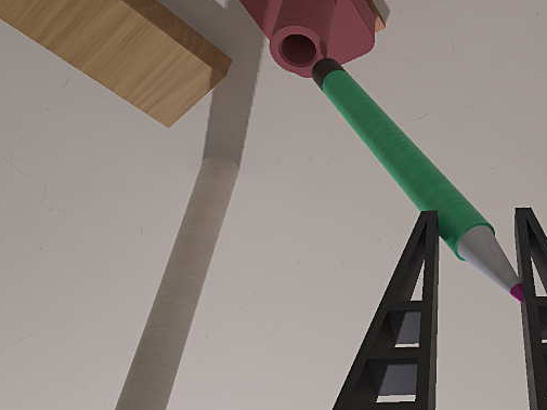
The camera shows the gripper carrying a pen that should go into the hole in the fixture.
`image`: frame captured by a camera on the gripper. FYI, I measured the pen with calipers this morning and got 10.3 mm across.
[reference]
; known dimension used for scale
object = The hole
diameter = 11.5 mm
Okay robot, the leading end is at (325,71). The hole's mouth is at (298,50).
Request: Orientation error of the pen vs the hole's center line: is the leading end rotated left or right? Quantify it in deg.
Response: left, 21°

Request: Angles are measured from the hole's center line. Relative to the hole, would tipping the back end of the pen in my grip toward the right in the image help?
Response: No

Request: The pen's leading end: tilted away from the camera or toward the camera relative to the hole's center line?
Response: away

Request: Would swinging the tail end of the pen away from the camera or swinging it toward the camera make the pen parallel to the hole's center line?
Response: away

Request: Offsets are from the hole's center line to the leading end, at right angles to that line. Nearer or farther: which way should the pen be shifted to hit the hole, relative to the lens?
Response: Nearer

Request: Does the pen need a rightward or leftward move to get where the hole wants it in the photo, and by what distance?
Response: Leftward, 9.9 mm

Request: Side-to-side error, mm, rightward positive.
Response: 9.9 mm
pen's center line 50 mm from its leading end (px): (383,137)
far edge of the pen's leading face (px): (324,82)
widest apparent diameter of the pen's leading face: 24 px
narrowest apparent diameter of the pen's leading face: 22 px
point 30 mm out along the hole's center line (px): (287,100)
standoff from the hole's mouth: 2.9 mm
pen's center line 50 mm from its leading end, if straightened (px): (311,165)
